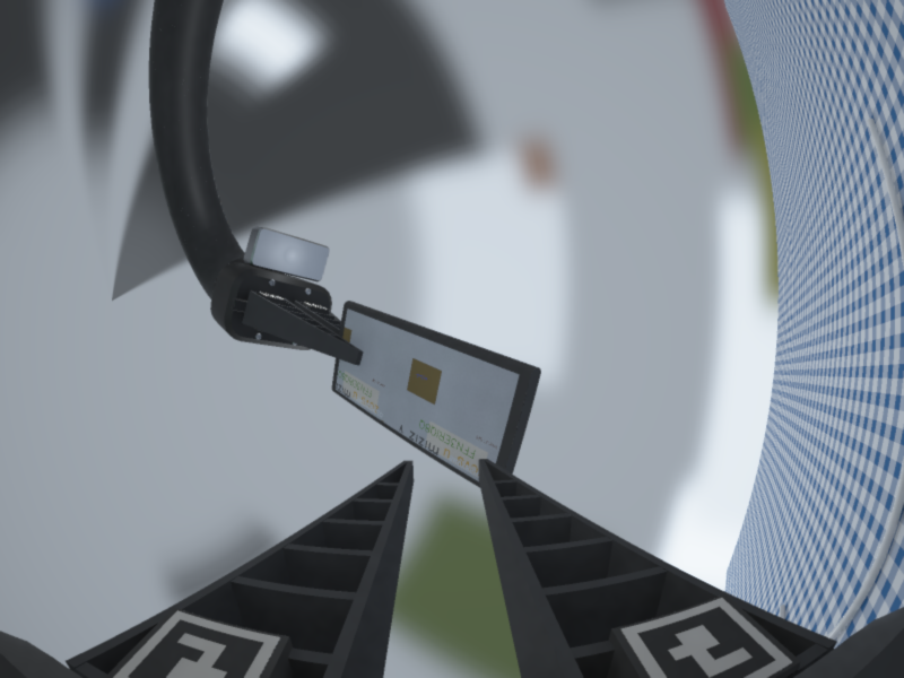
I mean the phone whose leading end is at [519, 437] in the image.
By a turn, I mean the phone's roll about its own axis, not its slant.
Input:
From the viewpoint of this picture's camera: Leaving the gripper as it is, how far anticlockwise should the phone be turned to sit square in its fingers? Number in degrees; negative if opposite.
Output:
-8
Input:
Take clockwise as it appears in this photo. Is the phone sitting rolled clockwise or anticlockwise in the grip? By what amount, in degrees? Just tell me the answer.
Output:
Anticlockwise, 8°
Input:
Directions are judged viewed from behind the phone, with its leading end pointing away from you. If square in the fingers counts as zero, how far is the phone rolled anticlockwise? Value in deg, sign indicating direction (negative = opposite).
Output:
-8
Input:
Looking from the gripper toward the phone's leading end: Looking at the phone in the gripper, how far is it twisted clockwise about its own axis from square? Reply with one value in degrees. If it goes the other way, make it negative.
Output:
8
